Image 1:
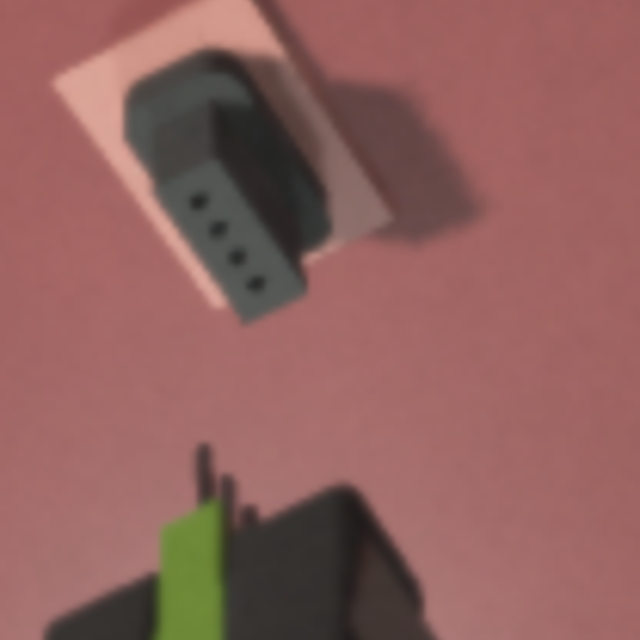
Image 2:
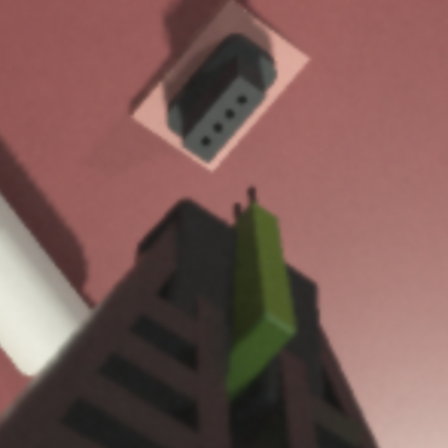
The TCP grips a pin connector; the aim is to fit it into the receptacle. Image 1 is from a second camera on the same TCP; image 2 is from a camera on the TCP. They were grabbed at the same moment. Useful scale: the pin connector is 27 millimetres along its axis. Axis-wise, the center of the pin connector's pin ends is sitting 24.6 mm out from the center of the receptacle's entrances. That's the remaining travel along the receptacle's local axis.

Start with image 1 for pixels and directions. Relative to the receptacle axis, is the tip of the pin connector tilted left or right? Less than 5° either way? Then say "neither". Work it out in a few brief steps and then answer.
Tip at (238,496)
10 mm back along its center line: (242,625)
If it were straight, that would be at (242,624)
The difference has a component of 0.1 px left
At about 19.15 px/mm, that's 0.1 / 19.15 = 0.0 mm
Its back end leans asin(0.0 / 10) = 0° that way
Answer: neither
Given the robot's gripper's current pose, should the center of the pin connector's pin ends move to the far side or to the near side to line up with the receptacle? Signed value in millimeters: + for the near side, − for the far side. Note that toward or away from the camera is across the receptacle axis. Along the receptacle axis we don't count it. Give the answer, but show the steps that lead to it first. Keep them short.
Image 1: tip at (238,496), receptacle at (230,244)
Image 2: tip at (230,214), receptacle at (223,120)
Let g be the gap along the axis, d the offset away from image 1's camera, and s the offset to the right in image 1
s ≈ -0.1 mm
In image 1 it looks 14.0 mm out along the axis: 0.58 g + 0.82 d = 14.0
In image 2 it looks -0.1 mm across the axis (right is positive): 0.94 d - 0.33 s = -0.1
Solving: g = 24.3 mm, d = -0.1 mm
Answer: -0.1
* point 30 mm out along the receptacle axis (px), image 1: (241,565)
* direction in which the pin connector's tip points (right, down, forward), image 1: [-0.11, -0.44, 0.89]
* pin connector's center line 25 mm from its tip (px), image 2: (240,350)
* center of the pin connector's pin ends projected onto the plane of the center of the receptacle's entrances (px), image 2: (223,121)
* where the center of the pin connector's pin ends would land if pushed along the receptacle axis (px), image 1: (229,242)
